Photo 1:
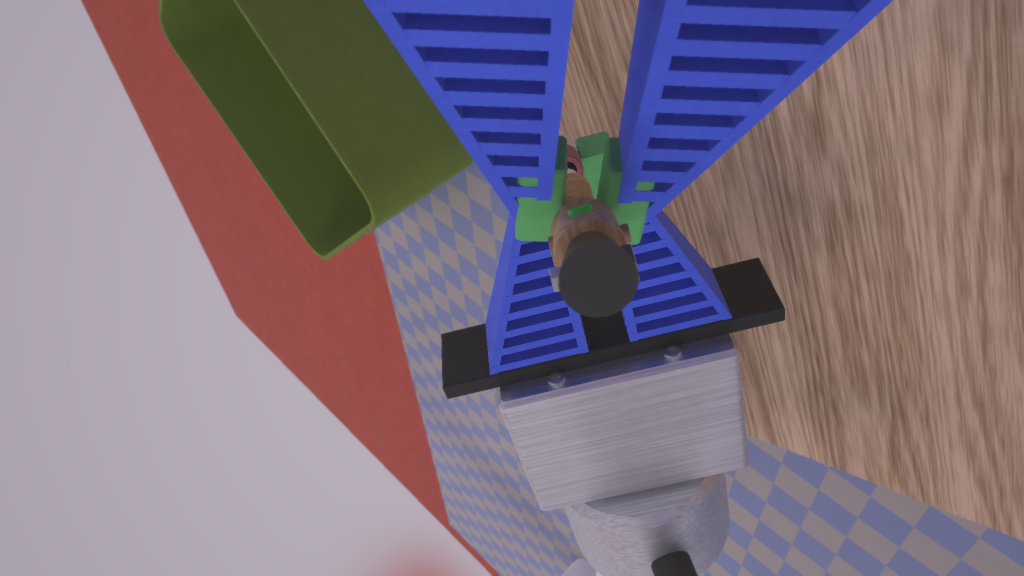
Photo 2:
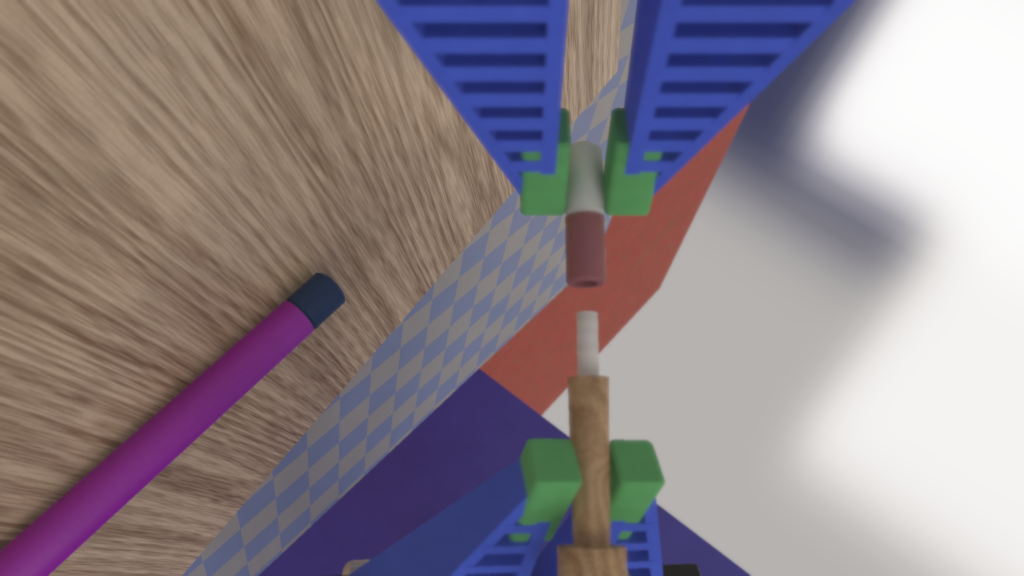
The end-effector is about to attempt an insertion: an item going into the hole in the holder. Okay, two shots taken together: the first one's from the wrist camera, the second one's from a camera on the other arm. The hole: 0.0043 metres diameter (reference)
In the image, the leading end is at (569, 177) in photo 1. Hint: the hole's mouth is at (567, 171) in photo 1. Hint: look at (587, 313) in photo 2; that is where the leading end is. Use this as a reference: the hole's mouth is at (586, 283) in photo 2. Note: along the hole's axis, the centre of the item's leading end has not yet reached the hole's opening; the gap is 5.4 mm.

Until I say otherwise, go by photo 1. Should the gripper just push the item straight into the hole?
Yes. It's lined up and straight, so guide it straight in.
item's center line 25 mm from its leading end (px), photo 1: (577, 207)
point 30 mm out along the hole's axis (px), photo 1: (577, 206)
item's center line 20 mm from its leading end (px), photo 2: (589, 425)
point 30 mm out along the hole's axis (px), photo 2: (589, 452)
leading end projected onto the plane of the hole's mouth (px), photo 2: (586, 283)
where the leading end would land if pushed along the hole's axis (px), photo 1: (567, 171)
